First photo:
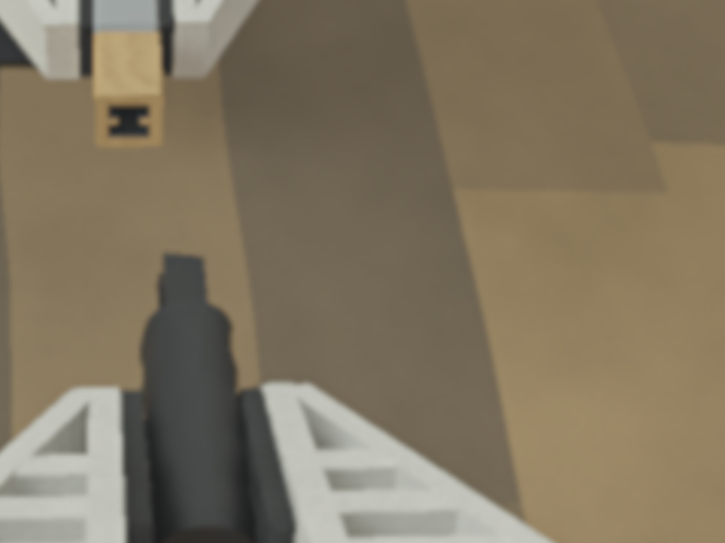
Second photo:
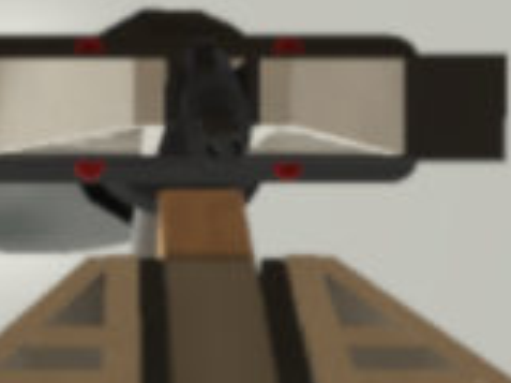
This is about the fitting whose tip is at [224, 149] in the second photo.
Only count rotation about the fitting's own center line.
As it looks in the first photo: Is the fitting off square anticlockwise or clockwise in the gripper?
Clockwise

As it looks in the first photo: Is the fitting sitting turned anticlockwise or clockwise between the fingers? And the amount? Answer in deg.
9° clockwise

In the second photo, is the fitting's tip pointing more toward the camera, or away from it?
Toward

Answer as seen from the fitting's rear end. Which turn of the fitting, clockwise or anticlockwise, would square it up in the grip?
Anticlockwise
